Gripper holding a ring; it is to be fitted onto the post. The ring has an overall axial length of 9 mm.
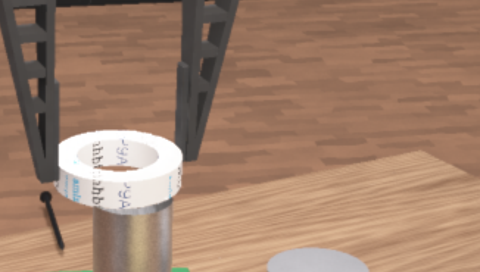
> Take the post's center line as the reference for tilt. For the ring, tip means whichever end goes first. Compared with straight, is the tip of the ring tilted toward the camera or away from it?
The tip is tilted 2.2° away from the camera.

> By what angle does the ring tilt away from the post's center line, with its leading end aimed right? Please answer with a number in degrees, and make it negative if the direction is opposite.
-0.8

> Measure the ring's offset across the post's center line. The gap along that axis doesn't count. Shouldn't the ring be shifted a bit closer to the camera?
No

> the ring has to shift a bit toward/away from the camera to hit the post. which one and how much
away, 4.0 mm

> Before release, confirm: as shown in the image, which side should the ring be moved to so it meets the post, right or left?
Right

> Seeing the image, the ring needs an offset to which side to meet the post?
The right
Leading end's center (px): (117, 182)
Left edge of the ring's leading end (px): (53, 181)
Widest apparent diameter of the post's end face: 80 px
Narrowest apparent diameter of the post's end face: 31 px
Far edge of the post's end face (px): (132, 183)
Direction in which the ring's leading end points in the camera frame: [-0.01, 0.92, 0.40]
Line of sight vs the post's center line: 67.0°
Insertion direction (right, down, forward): [0.01, 0.93, 0.36]
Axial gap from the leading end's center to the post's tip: 7.5 mm
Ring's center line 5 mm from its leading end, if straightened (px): (117, 167)
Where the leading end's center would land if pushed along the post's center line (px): (117, 203)
